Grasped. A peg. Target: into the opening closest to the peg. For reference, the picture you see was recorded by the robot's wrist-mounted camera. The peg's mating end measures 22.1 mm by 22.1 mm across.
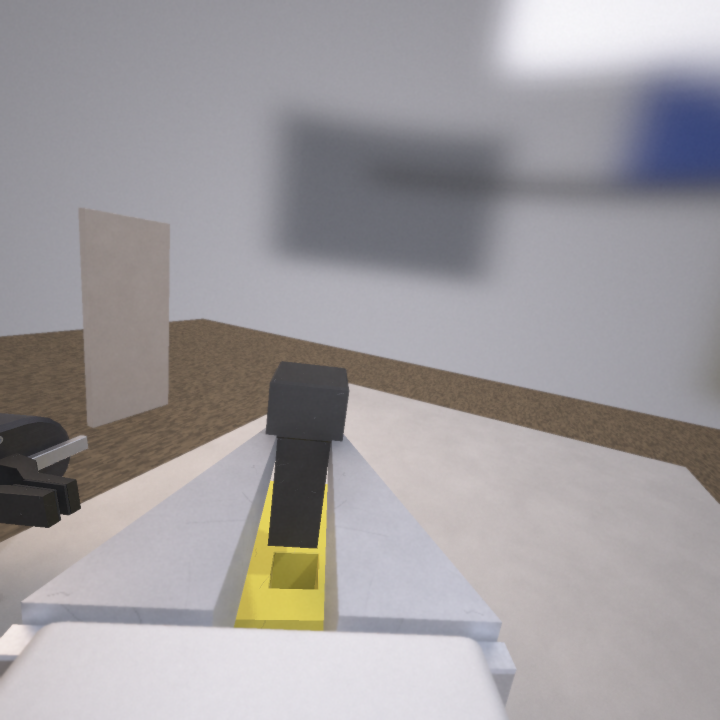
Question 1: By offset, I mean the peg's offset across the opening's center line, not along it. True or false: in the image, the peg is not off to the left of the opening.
False
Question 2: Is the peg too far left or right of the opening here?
left
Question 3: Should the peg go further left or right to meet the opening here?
right
